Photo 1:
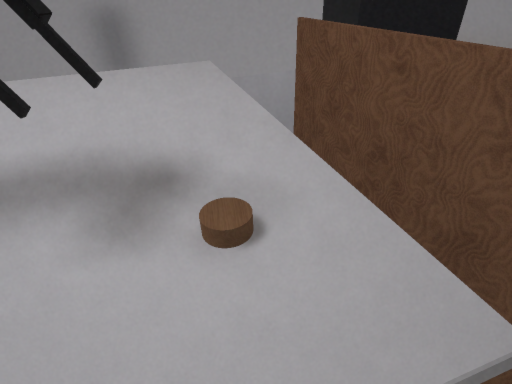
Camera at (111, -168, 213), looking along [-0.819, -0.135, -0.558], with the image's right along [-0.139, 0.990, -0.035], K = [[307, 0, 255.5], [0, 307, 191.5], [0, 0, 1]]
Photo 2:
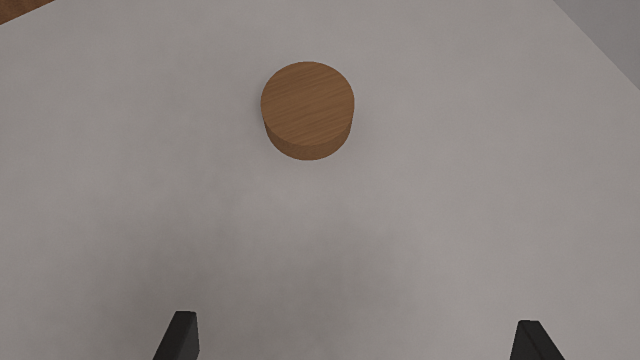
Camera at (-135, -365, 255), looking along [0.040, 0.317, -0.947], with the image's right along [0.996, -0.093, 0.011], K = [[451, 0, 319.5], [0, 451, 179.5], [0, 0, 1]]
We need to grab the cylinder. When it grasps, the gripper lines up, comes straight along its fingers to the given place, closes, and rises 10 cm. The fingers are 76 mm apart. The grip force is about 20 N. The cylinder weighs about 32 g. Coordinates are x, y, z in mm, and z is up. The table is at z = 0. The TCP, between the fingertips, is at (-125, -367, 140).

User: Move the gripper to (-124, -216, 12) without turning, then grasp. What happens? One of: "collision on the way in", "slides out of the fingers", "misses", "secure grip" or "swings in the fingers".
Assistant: secure grip

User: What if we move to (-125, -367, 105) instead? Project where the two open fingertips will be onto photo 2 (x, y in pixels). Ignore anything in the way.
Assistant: (225, 332) and (466, 338)

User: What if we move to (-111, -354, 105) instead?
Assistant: (269, 286) and (501, 292)

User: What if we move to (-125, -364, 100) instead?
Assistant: (228, 323) and (460, 330)

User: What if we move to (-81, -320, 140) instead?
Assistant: (358, 137) and (630, 145)

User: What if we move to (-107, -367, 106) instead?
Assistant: (282, 326) and (524, 332)
